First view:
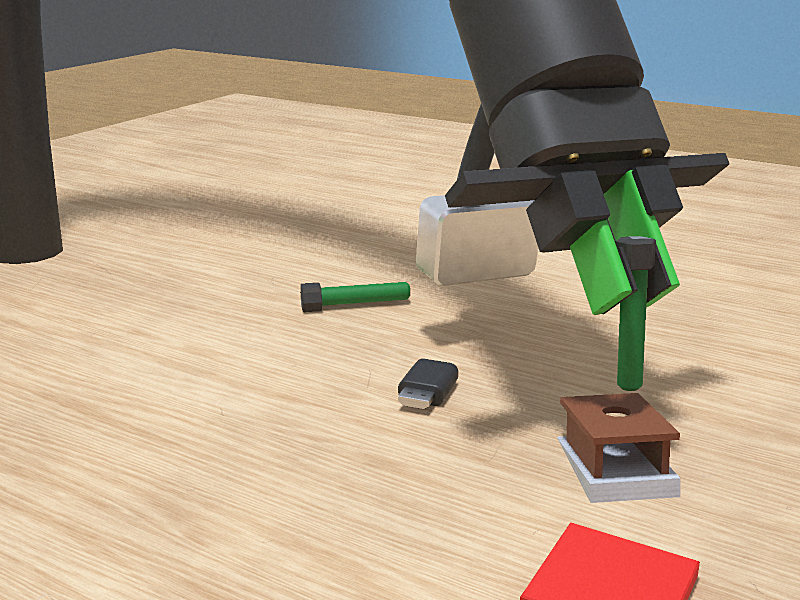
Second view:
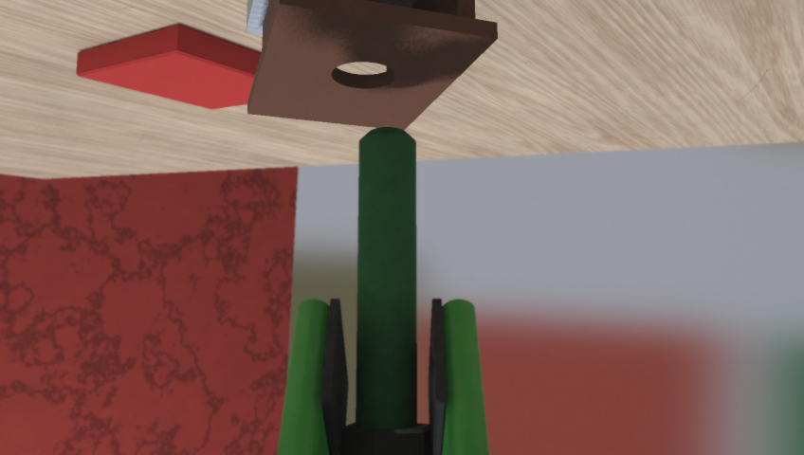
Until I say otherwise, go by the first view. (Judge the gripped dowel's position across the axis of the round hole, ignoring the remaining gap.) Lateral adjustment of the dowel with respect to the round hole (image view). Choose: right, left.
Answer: Left
